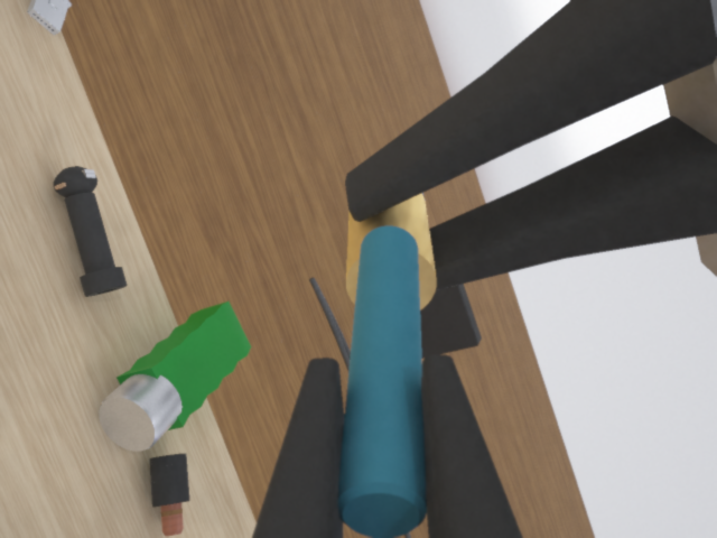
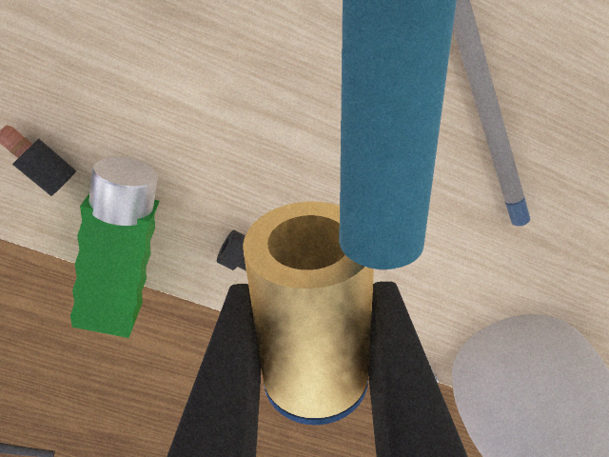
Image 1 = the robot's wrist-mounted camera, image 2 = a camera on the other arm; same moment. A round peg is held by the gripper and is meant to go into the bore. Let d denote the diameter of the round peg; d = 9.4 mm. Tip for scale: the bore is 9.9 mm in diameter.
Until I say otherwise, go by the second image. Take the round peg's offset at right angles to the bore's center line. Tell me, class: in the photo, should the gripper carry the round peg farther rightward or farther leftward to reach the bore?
It should carry it farther leftward.
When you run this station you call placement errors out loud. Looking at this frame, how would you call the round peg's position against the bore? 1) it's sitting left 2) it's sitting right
2
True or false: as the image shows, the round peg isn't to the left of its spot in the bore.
True
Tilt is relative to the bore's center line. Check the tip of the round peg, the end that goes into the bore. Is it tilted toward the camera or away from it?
Toward the camera
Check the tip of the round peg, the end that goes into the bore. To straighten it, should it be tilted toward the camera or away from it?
Away from it
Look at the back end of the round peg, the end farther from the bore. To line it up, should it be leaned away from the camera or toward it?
Toward it
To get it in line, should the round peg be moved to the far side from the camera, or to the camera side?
To the far side from the camera, 3 mm.
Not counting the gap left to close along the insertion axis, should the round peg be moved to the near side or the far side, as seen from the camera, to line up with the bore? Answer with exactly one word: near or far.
far
